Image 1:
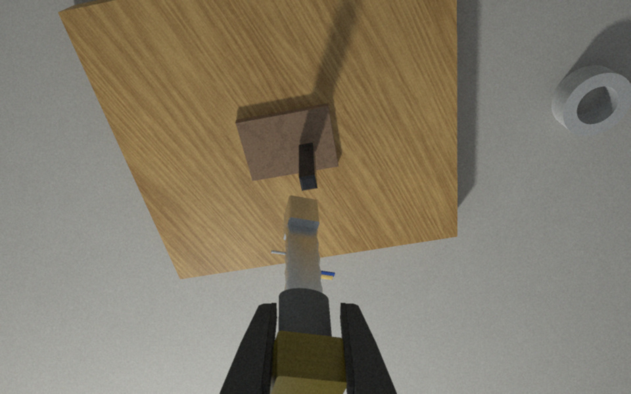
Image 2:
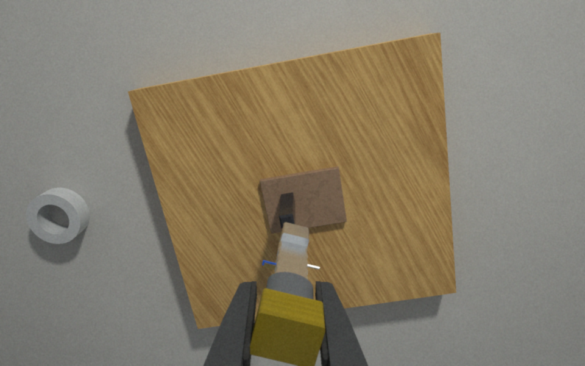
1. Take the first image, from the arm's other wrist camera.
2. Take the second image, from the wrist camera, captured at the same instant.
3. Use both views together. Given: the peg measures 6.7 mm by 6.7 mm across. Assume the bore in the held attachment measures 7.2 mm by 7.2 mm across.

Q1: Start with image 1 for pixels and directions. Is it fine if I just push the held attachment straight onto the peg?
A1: No. Swing the held attachment's tail end 4° toward the viewer, pivoting on its leading end. Turn it 24° anticlockwise, as seen from its tail end. Move the held attachment 3 mm to the right and 1 mm toward the viewer. Then push it straight on.

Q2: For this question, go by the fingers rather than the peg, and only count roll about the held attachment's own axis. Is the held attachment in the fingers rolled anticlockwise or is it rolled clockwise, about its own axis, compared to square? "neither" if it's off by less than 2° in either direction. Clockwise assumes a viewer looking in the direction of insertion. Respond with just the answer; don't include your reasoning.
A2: clockwise

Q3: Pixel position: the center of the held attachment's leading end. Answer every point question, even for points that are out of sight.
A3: (300, 208)

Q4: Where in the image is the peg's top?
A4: (308, 184)

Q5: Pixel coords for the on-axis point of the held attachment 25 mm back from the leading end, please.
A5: (302, 254)

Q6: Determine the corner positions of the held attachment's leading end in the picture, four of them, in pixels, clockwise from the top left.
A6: (289, 194), (317, 199), (311, 221), (283, 216)

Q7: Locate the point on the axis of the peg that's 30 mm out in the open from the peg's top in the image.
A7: (310, 227)

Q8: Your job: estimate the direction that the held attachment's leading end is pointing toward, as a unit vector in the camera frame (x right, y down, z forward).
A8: [-0.04, -0.61, 0.80]

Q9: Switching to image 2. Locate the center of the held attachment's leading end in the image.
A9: (293, 236)

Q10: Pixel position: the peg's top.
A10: (286, 222)

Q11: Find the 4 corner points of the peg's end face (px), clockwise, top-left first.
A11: (280, 218), (291, 216), (292, 225), (282, 227)

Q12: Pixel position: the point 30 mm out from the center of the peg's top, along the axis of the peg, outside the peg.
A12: (285, 251)

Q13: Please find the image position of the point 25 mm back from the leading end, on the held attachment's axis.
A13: (292, 260)

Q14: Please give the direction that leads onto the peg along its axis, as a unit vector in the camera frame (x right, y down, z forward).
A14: [0.02, -0.32, 0.95]

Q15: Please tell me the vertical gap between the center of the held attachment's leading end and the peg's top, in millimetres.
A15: 17

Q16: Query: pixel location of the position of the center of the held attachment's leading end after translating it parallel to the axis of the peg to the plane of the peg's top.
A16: (293, 220)

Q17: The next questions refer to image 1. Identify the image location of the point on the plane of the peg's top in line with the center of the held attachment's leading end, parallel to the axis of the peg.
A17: (300, 185)
